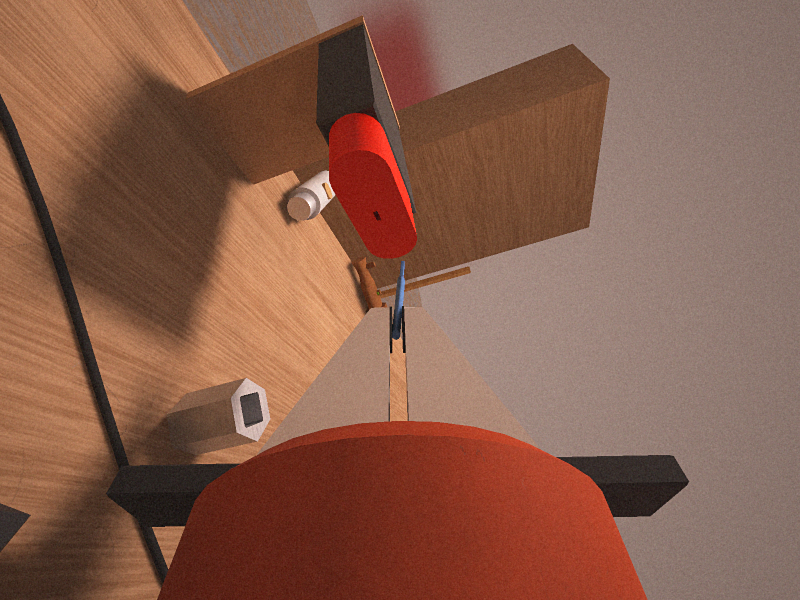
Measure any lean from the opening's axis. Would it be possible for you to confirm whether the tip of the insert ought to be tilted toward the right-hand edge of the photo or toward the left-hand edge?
It ought to be tilted toward the left-hand edge.
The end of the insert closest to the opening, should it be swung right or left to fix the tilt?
It should be swung left.
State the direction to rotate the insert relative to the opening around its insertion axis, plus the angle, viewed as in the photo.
counterclockwise, 18°
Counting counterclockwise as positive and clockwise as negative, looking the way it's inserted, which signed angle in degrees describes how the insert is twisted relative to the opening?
-18°
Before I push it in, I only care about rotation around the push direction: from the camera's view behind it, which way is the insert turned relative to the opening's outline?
Clockwise
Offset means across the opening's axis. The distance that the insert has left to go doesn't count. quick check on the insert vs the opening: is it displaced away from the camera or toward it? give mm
away from the camera, 13.4 mm
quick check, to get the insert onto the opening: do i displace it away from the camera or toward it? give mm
toward the camera, 13.4 mm
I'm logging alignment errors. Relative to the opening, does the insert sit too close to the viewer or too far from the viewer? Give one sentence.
It sits too far from the viewer.
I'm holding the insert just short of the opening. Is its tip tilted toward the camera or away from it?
Toward the camera.
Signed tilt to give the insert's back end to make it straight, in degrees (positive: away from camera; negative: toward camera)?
-3°
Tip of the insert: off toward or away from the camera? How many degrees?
Toward, 3°
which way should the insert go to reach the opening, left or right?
left
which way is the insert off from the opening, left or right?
right
